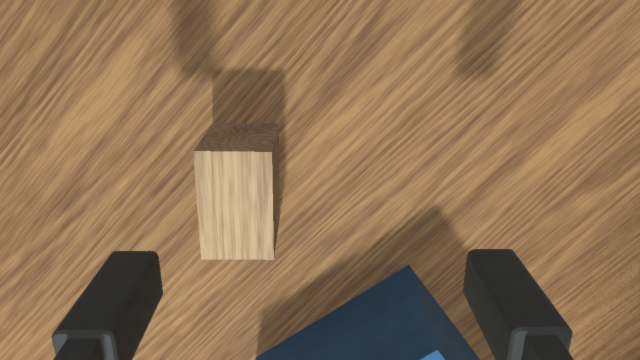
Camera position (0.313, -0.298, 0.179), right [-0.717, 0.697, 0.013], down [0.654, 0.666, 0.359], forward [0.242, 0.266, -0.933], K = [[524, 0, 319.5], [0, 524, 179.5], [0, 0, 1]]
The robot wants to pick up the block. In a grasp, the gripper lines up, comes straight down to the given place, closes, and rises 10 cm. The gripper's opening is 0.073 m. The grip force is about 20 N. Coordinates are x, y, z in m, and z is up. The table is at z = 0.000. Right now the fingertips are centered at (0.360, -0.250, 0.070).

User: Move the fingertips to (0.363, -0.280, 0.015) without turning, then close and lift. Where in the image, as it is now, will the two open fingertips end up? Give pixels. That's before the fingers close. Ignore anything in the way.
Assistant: (128, 135) and (354, 134)

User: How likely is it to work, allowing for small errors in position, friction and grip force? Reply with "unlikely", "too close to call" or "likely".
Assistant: likely

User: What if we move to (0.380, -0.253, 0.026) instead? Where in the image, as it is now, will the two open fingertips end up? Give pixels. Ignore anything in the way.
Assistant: (151, 237) and (375, 236)

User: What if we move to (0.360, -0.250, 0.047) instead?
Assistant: (183, 230) and (442, 229)

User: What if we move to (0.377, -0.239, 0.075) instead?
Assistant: (146, 359) and (445, 357)

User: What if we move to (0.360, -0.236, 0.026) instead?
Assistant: (231, 230) and (455, 229)

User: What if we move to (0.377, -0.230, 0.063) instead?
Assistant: (184, 345) and (454, 343)

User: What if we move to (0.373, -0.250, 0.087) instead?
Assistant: (100, 354) and (438, 351)
